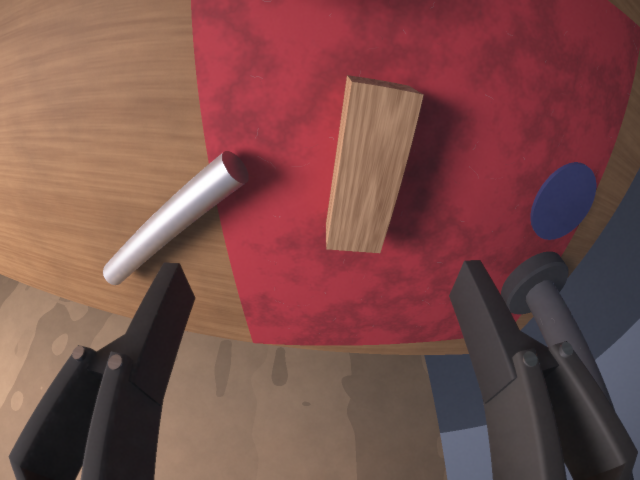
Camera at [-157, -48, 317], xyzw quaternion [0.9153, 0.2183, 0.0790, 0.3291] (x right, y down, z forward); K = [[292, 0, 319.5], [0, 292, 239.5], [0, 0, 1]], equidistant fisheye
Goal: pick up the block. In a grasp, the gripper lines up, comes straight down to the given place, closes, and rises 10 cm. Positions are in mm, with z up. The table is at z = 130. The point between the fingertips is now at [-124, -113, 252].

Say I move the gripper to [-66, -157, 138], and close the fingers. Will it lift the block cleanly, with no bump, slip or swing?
Yes.

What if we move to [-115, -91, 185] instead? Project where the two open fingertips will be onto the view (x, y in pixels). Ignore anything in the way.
[259, 158] and [447, 160]

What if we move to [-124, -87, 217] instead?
[229, 175] and [465, 176]

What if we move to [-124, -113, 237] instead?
[199, 254] and [443, 251]

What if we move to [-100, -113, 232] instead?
[257, 265] and [475, 261]
